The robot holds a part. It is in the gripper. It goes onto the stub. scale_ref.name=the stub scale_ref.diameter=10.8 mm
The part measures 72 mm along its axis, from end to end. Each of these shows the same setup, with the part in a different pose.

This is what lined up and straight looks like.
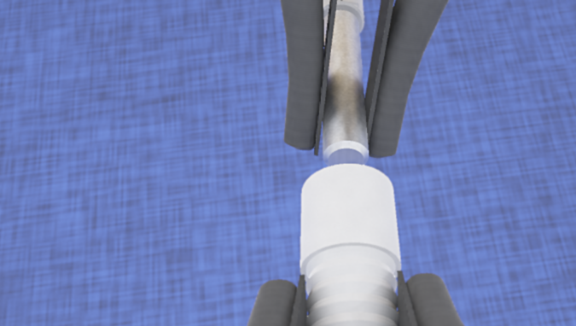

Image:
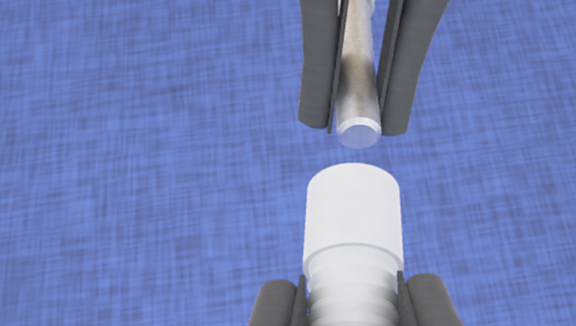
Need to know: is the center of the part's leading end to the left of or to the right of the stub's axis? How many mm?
Left, 2.1 mm

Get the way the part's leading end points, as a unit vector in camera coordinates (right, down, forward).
[0.01, -0.80, 0.59]

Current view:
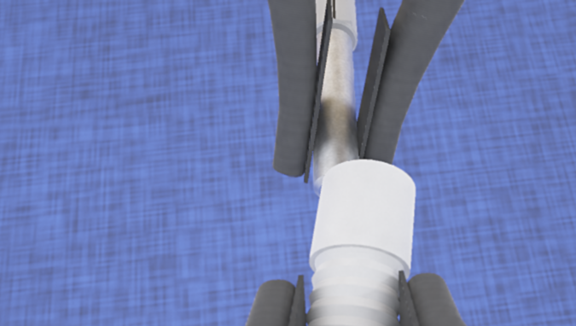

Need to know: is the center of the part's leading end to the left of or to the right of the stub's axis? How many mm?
Right, 7.2 mm

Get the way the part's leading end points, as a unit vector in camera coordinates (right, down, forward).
[0.12, -0.84, 0.52]

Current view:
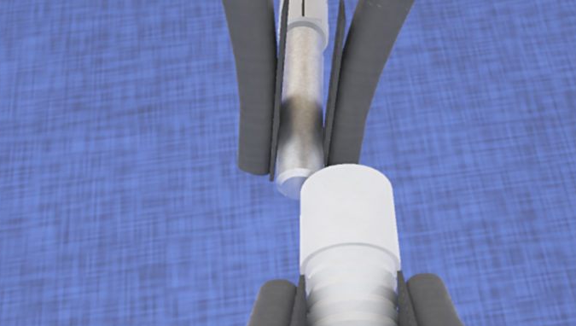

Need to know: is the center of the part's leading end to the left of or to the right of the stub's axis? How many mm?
Right, 10.4 mm

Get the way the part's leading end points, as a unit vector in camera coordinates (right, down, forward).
[-0.04, -0.79, 0.61]

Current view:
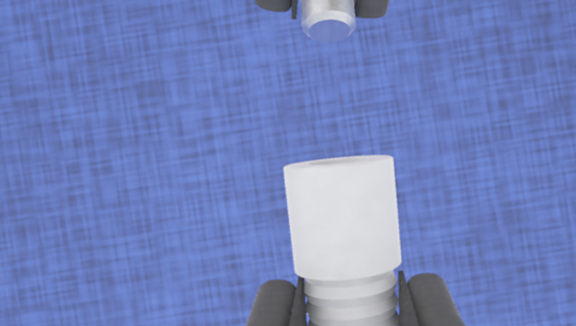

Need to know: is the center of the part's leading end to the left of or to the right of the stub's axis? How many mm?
0.0 mm

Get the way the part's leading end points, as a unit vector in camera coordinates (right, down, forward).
[-0.09, -0.98, -0.15]

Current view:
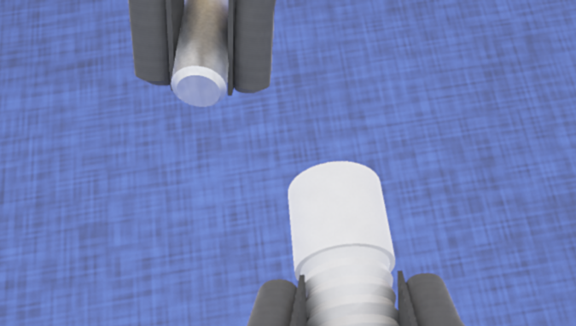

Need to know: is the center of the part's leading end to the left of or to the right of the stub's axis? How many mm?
Right, 28.7 mm

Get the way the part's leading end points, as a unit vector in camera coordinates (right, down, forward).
[-0.13, -0.82, 0.55]

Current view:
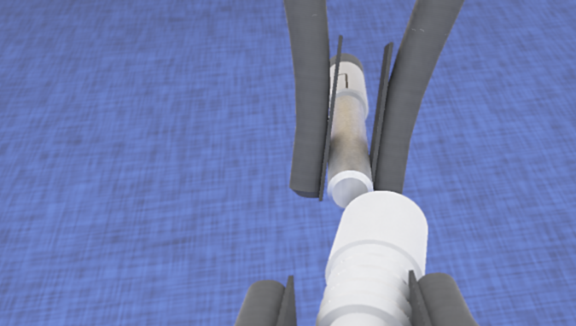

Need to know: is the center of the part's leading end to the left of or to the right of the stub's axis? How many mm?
Right, 7.1 mm

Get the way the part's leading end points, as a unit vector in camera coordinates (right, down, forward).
[0.16, -0.51, 0.85]

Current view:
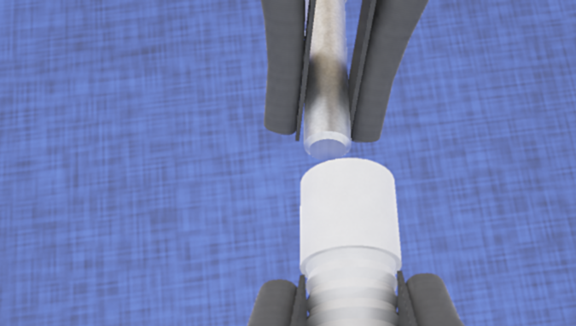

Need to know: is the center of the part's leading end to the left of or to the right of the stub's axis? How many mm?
Right, 4.2 mm

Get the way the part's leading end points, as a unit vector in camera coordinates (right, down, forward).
[-0.04, -0.86, 0.50]
